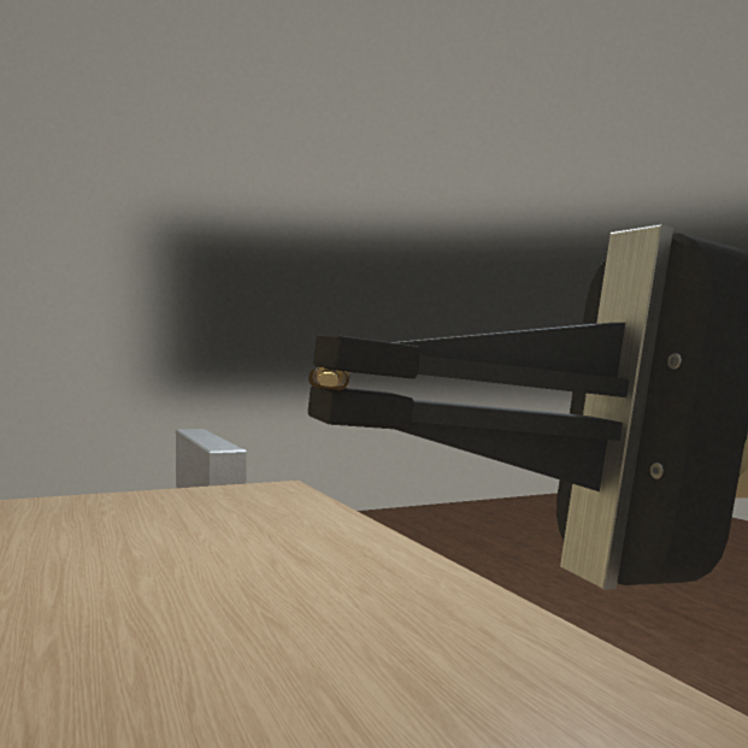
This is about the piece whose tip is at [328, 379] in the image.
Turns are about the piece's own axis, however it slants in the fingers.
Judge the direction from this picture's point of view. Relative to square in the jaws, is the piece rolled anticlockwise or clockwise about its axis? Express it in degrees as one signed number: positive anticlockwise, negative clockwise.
0
